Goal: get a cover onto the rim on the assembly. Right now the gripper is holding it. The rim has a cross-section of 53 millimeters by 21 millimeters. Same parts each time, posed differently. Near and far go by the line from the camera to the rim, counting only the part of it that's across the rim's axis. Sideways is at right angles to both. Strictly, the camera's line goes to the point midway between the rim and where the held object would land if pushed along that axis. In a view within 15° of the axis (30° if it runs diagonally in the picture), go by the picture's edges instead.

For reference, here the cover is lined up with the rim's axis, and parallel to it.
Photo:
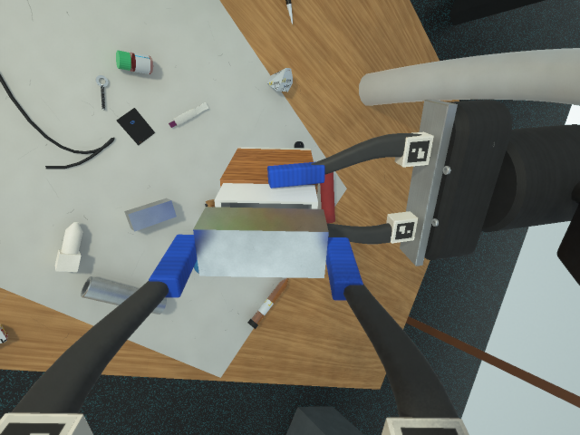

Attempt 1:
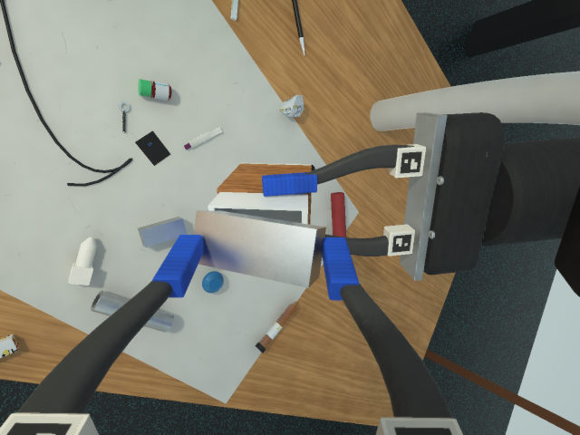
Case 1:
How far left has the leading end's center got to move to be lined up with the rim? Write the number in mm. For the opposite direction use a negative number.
7.4
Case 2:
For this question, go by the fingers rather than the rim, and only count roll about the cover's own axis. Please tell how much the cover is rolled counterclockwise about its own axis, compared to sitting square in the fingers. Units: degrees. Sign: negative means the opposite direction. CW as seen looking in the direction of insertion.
-7

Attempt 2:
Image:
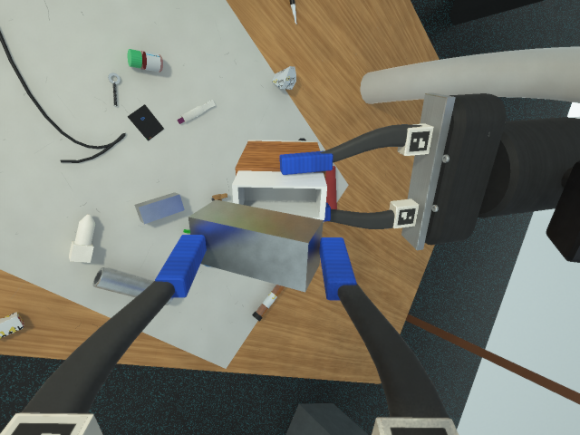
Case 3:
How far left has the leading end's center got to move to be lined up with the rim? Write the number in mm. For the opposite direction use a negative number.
-5.3
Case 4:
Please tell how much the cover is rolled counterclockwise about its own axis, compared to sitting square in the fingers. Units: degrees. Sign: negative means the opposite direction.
0

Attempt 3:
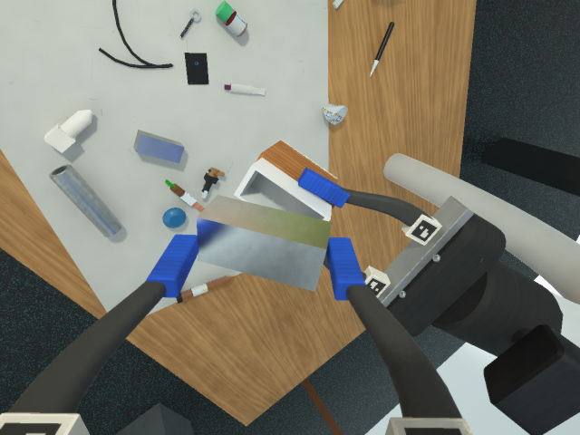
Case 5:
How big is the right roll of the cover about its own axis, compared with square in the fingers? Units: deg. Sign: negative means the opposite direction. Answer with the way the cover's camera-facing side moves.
7
